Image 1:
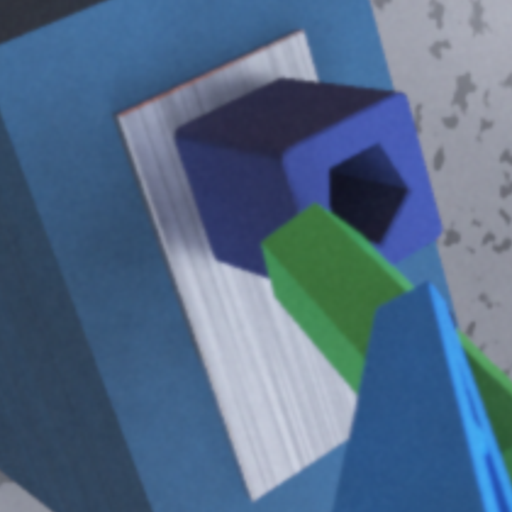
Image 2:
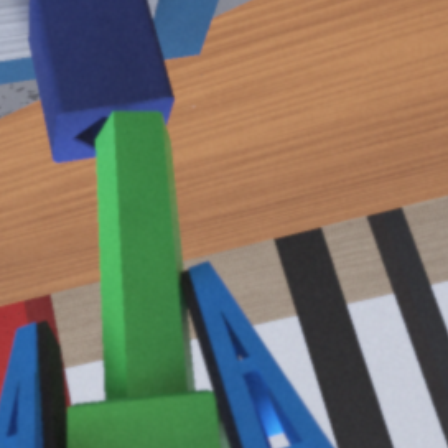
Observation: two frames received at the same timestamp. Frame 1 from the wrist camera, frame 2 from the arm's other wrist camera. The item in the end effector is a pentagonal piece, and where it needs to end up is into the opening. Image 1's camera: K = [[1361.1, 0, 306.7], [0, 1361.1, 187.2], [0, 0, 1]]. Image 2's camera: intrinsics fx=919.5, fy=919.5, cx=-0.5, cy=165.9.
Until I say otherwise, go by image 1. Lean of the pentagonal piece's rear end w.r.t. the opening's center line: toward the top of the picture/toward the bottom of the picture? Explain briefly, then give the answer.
Tip at (308, 253)
10 mm back along its center line: (341, 288)
If it were straight, that would be at (354, 267)
The difference has a component of 23.8 px toward the bottom of the picture
At about 8.07 px/mm, that's 23.8 / 8.07 = 2.9 mm
Its rear end leans asin(2.9 / 10) = 17° that way, so its tip points toward the top of the picture
So: down
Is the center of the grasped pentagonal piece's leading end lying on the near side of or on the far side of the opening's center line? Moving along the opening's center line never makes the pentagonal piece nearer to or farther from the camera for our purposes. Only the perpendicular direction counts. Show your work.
Image 1: tip at (308, 253), opening at (367, 195)
Image 2: tip at (134, 132), opening at (111, 132)
Let g be the gap along the axis, d the offset away from image 1's camera, and s the offset downward in image 1
s ≈ 9.5 mm
In image 1 it looks -5.8 mm out along the axis: 0.62 g + 0.78 d - 0.03 s = -5.8
In image 2 it looks 1.0 mm out along the axis: 0.91 g + 0.28 d - 0.32 s = 1.0
Solving: g = 8.8 mm, d = -14.0 mm
So: near side
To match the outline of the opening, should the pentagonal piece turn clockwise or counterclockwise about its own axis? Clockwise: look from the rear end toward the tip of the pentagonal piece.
clockwise
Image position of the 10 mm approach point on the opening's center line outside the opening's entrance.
(412, 206)
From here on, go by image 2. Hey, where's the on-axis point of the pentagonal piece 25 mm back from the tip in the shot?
(142, 246)
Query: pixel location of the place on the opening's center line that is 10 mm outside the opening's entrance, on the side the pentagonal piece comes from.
(122, 177)
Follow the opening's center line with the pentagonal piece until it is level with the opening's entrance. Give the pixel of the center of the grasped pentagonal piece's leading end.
(124, 92)
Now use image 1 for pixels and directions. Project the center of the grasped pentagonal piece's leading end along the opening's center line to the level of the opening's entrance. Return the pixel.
(272, 242)
